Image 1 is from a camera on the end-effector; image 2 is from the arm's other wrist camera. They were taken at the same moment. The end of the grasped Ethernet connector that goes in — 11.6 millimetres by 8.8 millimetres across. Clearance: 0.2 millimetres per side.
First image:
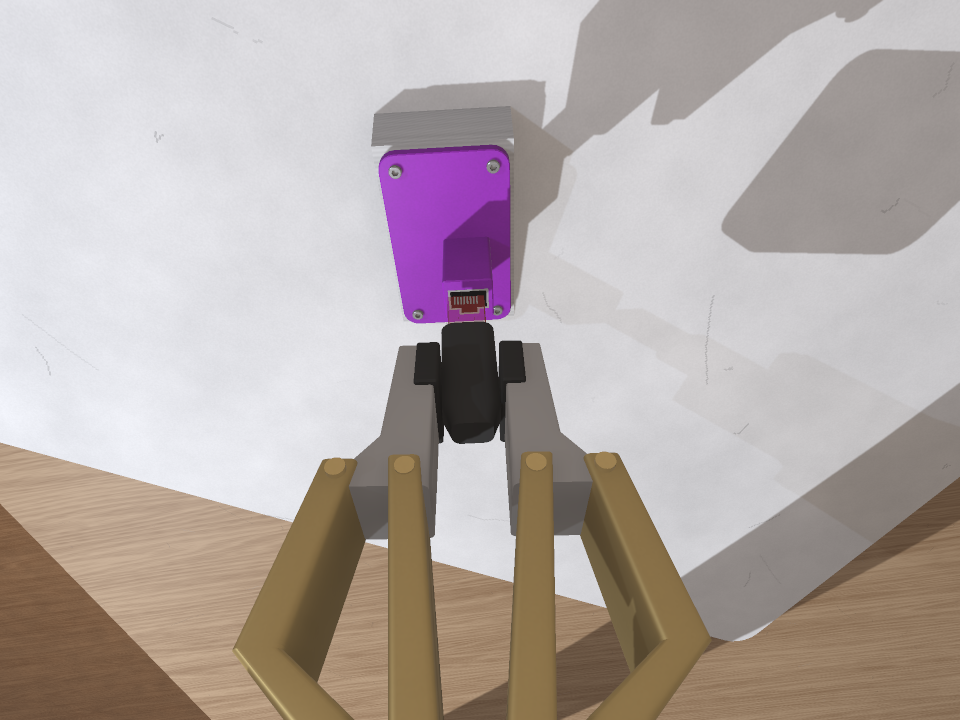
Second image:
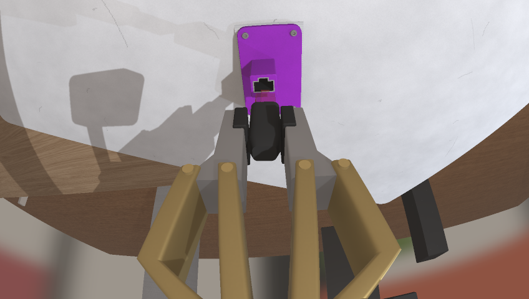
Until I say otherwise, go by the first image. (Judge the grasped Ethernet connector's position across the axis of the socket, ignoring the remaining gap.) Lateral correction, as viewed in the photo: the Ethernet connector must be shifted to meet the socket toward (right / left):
Right
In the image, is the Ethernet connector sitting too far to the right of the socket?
No
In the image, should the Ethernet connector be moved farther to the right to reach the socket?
Yes
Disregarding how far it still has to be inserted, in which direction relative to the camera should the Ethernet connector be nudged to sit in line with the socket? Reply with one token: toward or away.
away
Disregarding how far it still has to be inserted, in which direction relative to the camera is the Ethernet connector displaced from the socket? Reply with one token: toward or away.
toward
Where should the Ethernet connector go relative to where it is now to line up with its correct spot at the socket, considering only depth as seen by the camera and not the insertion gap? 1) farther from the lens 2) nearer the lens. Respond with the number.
1
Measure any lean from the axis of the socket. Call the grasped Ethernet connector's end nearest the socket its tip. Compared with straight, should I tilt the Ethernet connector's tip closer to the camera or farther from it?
Farther from the camera.
